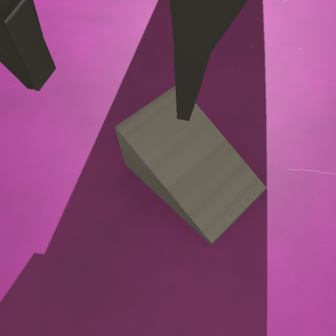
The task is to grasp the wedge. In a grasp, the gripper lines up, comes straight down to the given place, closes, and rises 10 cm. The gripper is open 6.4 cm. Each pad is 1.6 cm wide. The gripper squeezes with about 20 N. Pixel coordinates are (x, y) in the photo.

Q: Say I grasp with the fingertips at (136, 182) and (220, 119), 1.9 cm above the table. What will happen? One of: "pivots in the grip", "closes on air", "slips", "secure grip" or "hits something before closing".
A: secure grip
